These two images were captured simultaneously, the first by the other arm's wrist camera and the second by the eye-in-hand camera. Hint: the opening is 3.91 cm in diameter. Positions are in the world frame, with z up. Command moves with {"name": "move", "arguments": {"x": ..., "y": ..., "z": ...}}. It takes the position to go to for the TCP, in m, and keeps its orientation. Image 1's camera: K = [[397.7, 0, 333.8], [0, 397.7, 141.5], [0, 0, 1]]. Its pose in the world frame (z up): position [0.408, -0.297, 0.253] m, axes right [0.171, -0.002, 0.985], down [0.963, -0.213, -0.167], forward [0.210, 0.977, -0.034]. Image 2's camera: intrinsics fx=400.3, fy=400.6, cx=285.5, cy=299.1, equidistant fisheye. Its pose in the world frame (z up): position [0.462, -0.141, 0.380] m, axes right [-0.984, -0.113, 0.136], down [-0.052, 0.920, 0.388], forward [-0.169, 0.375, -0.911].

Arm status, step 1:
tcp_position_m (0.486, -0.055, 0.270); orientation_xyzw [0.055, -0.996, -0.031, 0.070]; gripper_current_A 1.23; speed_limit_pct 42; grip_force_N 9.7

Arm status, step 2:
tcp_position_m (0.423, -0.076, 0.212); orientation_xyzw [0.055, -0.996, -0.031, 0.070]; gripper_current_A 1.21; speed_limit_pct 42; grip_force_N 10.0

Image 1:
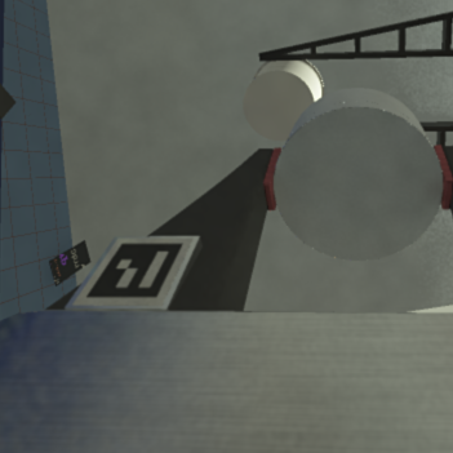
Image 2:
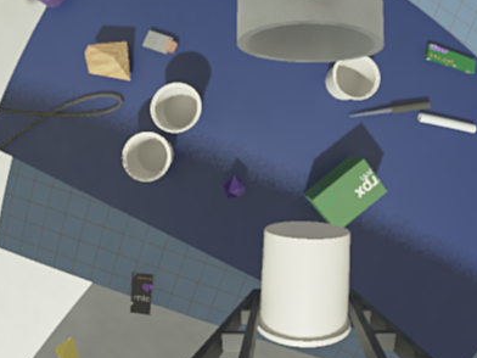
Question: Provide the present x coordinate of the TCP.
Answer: 0.423 m
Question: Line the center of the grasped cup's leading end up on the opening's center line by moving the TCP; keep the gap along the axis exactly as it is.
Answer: {"name": "move", "arguments": {"x": 0.429, "y": -0.078, "z": 0.248}}
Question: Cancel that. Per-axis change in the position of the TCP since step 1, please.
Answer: (-0.063, -0.021, -0.058)
